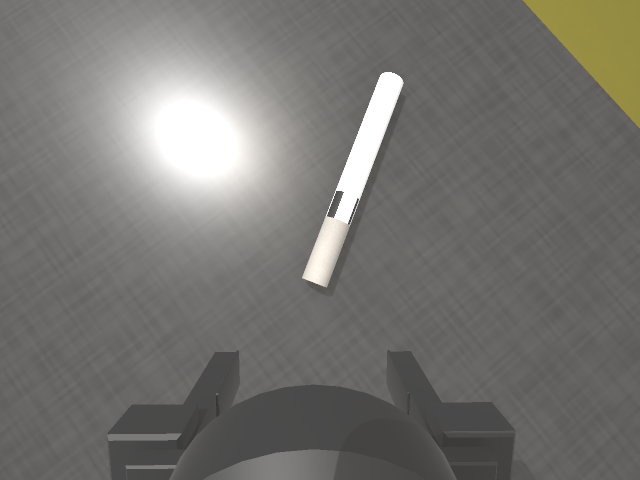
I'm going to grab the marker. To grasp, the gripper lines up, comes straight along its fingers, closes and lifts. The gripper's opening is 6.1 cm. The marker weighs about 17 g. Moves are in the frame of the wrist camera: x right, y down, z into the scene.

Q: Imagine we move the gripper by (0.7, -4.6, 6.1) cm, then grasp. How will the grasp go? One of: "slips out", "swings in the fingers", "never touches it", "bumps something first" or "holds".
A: slips out

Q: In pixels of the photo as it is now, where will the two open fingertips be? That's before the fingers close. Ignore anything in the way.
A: (274, 250) and (378, 251)

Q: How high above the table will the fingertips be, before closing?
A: 1.6 cm

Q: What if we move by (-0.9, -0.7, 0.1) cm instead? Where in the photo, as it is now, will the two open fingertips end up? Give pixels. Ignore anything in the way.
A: (217, 348) and (363, 347)

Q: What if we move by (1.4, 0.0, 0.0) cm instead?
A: (274, 367) and (421, 366)

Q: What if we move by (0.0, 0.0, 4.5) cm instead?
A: (258, 337) and (371, 337)
